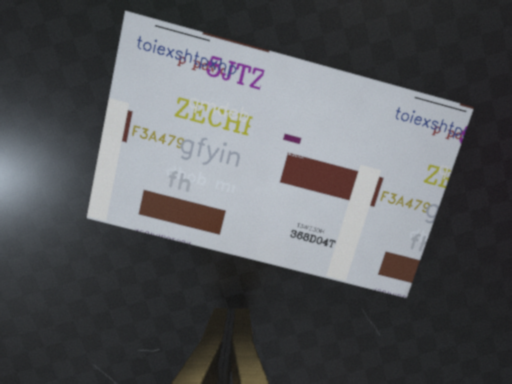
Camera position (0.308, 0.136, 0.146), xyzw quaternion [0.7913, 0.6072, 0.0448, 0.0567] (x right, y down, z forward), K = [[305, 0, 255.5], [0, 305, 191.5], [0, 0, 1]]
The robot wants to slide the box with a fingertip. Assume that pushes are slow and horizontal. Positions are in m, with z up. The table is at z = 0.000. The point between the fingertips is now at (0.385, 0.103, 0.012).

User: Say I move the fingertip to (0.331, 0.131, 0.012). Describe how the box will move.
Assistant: It slides along with almost no turn.

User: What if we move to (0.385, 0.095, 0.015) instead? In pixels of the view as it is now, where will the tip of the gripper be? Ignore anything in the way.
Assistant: (212, 330)

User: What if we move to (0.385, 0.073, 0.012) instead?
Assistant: (170, 337)

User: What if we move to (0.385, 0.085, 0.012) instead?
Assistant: (194, 332)
